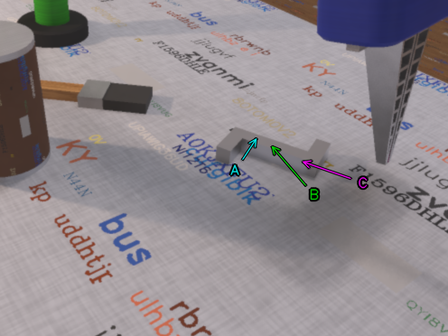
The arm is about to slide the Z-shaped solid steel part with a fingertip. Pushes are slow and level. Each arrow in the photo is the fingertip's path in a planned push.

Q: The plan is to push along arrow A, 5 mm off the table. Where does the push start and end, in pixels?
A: From (242, 159) to (256, 139)

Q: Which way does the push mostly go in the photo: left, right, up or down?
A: up

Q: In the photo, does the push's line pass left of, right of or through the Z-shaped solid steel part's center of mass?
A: Left of it

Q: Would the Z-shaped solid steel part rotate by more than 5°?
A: Yes
